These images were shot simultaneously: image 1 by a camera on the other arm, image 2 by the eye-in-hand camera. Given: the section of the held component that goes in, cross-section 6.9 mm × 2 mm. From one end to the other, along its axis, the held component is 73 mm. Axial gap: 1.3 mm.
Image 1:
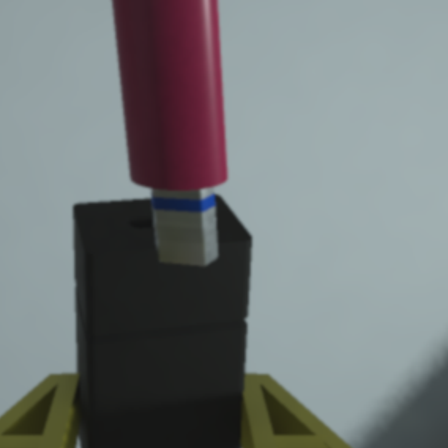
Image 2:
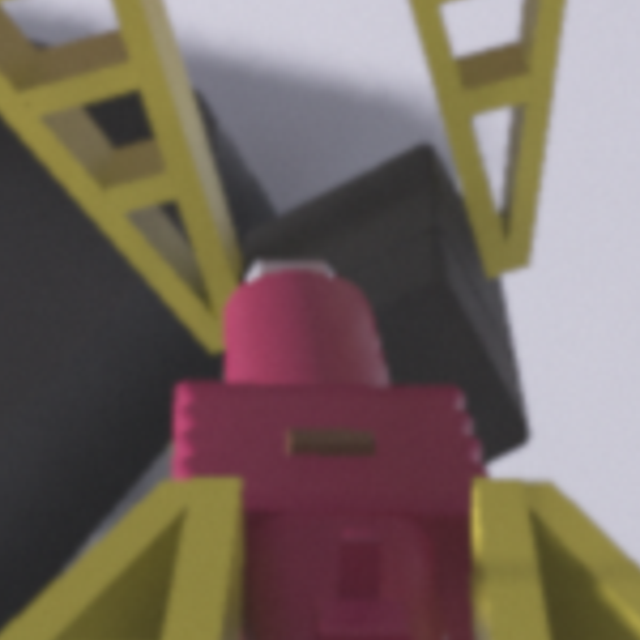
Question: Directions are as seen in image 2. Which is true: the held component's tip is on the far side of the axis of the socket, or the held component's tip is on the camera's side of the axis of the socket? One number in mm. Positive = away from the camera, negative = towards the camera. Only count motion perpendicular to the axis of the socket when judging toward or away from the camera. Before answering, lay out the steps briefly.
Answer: Image 2: leading end at (291, 274), socket at (375, 416)
Image 1: leading end at (184, 259), socket at (158, 220)
Let g be the gap along the axis, d the offset away from image 2's camera, and s the offset to the right in image 2
s ≈ -6.7 mm
In image 2 it looks -10.2 mm out along the axis: 0.41 g + 0.91 d + 0.05 s = -10.2
In image 1 it looks -4.0 mm out along the axis: 0.91 g + 0.38 d + 0.13 s = -4.0
Solving: g = 1.3 mm, d = -11.4 mm
Answer: -11.4
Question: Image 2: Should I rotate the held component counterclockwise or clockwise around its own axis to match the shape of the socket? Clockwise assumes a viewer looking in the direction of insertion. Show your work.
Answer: Across its leading end, its midline runs from (246, 273) to (336, 275)
Matched to the socket, that would run from (251, 296) to (331, 252)
So it's rolled about 31° clockwise
Answer: Counterclockwise
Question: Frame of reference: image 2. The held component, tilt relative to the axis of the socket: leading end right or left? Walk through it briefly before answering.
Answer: Leading end at (291, 274)
50 mm back along its center line: (337, 582)
If it were straight, that would be at (254, 633)
The difference has a component of 81.4 px right
At about 20.14 px/mm, that's 81.4 / 20.14 = 4.0 mm
Its back end leans asin(4.0 / 50) = 5° that way, so its leading end points left
Answer: Left
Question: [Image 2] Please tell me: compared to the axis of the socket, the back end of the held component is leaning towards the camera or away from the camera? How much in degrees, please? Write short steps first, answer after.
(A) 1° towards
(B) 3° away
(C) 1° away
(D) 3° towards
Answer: If it were straight, the held component would be seen about 21° from end-on
It's seen about 18° from end-on
Its back end leans 21 - 18 = 3° towards the camera, so its leading end points away from the camera
Answer: D
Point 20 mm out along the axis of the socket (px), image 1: (160, 60)
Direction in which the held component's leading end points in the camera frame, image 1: [0.08, 0.94, 0.33]
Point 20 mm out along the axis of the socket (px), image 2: (376, 545)
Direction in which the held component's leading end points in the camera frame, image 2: [-0.07, -0.10, 0.99]
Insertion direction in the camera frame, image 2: [0.01, -0.15, 0.99]
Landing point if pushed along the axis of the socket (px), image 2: (292, 268)
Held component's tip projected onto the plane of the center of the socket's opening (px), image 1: (184, 270)
